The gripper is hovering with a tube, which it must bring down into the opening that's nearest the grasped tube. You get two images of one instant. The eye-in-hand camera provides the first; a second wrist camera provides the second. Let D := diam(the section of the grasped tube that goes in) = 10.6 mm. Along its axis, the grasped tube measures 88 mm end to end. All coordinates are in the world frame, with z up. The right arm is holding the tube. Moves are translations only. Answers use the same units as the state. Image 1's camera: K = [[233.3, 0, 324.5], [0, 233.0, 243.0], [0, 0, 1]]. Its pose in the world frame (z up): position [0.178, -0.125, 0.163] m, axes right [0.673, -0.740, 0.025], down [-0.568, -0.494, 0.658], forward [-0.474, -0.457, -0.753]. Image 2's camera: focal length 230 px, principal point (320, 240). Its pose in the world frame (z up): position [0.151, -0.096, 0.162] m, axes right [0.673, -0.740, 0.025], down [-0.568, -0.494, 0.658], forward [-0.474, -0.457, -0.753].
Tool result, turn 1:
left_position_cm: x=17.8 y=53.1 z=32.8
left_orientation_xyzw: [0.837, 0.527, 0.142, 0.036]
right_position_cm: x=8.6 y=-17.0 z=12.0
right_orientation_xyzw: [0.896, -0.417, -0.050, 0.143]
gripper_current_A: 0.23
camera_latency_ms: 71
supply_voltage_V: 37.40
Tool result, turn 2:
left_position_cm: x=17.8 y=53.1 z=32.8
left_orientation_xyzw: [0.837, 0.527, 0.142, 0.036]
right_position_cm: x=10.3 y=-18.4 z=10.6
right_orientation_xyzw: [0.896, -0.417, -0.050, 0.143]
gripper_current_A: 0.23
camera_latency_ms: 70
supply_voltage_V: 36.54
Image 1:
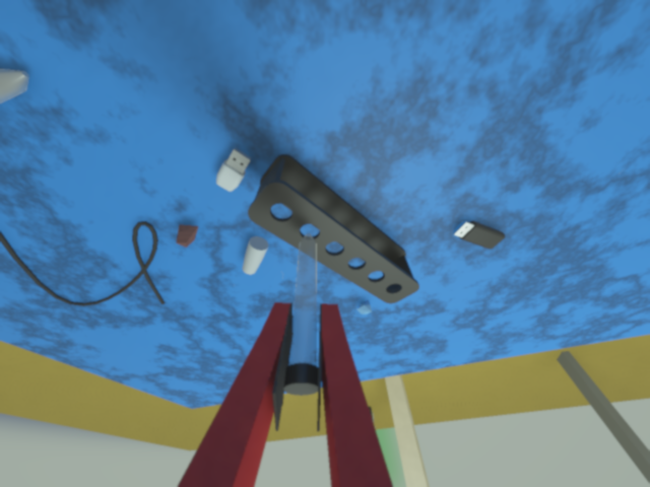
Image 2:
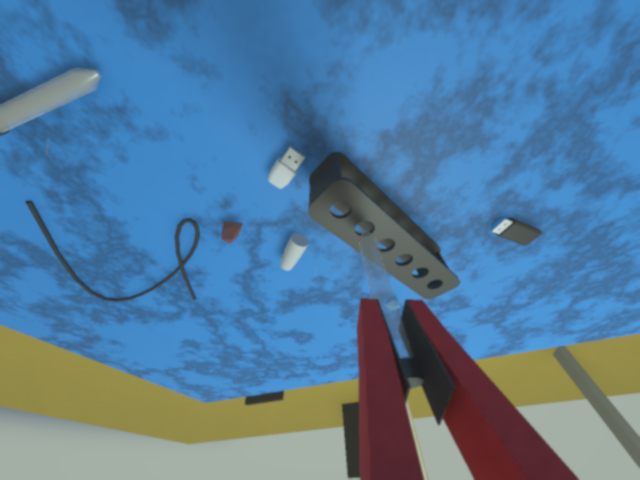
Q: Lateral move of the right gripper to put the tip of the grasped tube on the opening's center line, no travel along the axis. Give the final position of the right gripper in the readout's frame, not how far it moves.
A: x=10.3 y=-18.5 z=10.6
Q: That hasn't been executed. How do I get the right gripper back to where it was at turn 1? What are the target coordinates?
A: x=8.6 y=-17.0 z=12.0
